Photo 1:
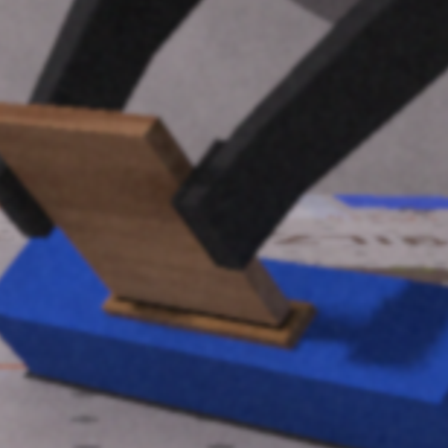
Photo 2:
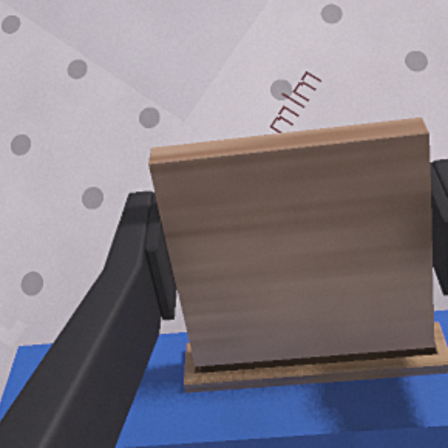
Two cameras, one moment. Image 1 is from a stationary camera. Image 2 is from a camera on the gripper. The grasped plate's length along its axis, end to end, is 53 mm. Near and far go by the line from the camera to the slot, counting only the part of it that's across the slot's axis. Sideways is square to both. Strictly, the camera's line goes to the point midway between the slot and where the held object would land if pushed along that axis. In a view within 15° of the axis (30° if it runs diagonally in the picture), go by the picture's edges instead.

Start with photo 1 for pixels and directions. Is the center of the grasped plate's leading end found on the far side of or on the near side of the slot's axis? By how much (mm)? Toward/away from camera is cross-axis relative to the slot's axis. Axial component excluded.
0 mm
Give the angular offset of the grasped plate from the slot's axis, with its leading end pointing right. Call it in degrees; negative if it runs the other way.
0
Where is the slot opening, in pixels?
(201, 304)
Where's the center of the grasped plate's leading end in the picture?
(199, 300)
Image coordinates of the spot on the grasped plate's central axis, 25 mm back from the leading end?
(137, 219)
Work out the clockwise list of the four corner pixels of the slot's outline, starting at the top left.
(128, 280), (296, 309), (281, 330), (113, 299)
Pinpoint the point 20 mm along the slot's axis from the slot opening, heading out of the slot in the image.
(153, 240)
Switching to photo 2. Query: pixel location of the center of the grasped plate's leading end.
(311, 347)
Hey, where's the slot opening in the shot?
(312, 351)
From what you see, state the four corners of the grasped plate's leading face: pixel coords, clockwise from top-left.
(196, 346), (428, 327), (434, 347), (195, 367)
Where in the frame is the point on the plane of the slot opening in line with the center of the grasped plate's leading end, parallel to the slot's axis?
(312, 351)
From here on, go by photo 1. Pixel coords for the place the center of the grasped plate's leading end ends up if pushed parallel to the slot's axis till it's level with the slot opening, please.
(202, 304)
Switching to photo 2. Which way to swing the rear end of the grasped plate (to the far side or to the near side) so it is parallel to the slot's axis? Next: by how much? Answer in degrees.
0 deg
